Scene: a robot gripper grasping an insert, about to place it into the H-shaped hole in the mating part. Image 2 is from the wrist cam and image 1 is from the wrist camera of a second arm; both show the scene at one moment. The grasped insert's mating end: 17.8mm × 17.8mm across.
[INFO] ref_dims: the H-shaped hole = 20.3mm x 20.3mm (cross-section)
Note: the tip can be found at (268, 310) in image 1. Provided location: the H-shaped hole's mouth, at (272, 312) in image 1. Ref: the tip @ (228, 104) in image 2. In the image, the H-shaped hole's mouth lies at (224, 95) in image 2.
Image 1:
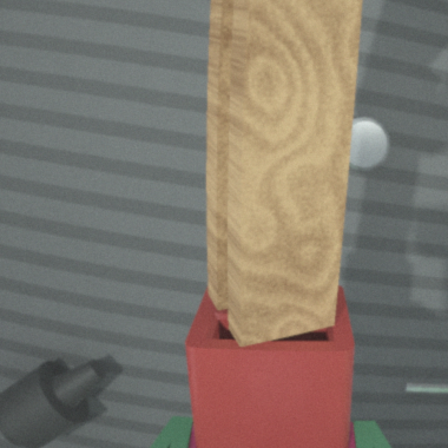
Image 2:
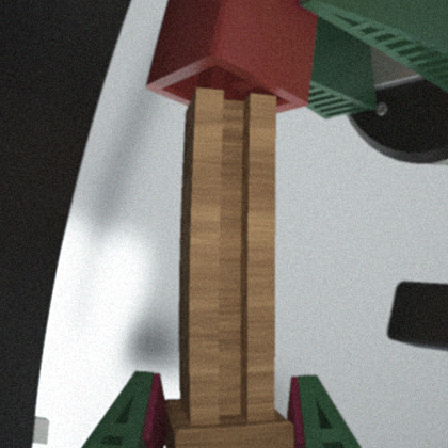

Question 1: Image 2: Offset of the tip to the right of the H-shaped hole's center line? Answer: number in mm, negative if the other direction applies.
+1.2

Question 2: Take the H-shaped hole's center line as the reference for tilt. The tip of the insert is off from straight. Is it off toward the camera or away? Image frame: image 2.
toward

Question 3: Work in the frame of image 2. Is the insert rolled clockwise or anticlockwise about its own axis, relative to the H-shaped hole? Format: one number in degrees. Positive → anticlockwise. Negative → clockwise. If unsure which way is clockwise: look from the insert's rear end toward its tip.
+26

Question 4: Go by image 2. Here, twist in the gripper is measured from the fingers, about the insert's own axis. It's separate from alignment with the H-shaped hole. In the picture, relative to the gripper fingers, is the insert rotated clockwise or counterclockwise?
It's rotated clockwise.

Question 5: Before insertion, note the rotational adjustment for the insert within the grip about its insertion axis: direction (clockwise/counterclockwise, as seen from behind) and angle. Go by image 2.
Counterclockwise, 15°

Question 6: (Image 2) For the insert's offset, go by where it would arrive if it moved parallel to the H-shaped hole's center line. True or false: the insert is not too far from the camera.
False

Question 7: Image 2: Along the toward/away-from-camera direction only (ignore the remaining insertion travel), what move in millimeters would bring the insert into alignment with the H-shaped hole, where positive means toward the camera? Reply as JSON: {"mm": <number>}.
{"mm": 1.6}
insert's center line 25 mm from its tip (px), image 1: (273, 183)
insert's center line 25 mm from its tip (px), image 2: (225, 211)
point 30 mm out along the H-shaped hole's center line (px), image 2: (203, 223)
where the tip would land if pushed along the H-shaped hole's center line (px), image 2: (229, 98)
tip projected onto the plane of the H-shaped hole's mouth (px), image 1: (268, 317)

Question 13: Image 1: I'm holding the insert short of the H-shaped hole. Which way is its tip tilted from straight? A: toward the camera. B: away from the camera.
B
